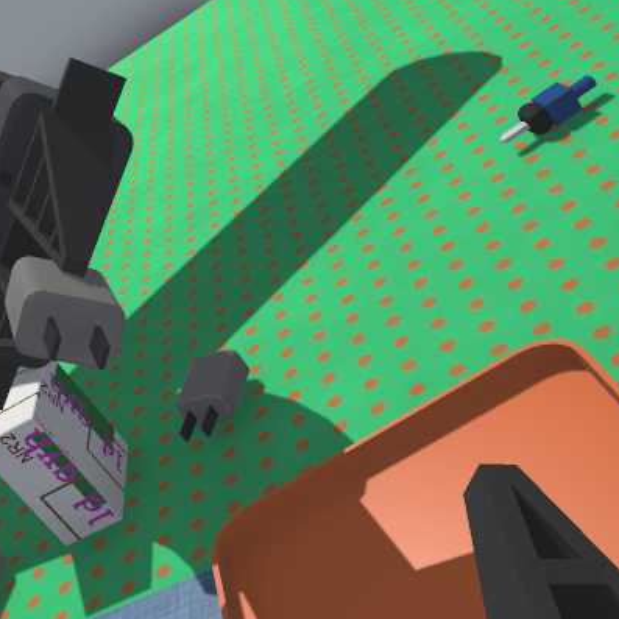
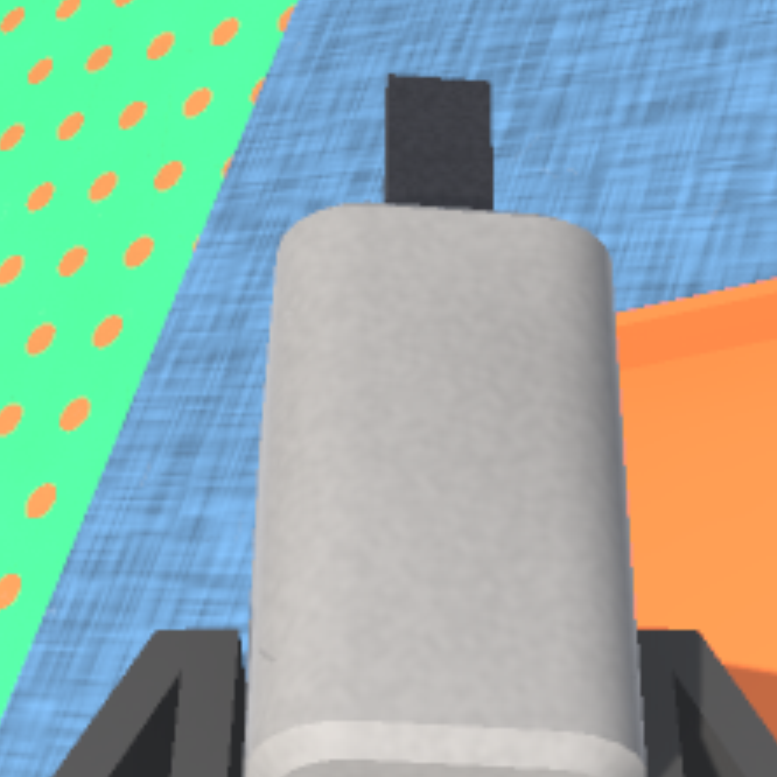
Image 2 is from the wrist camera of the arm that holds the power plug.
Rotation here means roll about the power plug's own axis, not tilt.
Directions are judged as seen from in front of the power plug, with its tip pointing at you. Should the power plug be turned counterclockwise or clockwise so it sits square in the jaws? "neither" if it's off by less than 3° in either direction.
Clockwise
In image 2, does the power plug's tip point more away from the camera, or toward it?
Away
